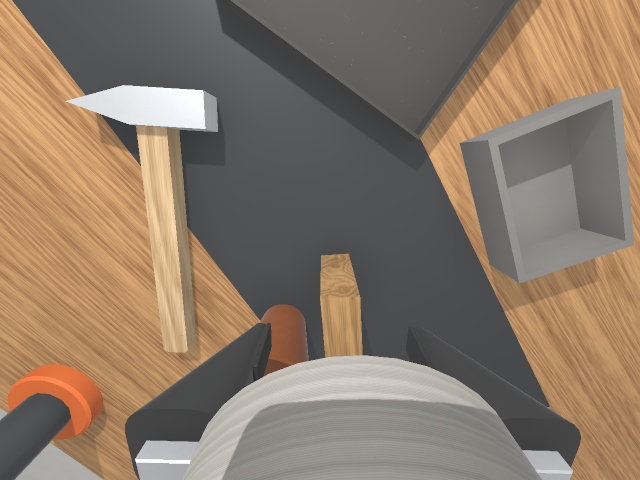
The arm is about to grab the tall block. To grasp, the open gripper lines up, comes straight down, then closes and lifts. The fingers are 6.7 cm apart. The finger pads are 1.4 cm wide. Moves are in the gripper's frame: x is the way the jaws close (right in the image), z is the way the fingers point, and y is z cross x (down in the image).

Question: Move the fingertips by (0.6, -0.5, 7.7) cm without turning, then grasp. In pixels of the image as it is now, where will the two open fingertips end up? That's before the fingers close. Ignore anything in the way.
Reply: (298, 265) and (386, 267)

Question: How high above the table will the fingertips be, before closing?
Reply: 5.8 cm

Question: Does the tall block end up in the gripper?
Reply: No.

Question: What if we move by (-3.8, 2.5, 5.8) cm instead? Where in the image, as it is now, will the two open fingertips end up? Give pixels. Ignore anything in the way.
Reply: (234, 314) and (327, 316)

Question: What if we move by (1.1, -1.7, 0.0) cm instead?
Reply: (294, 304) and (434, 307)
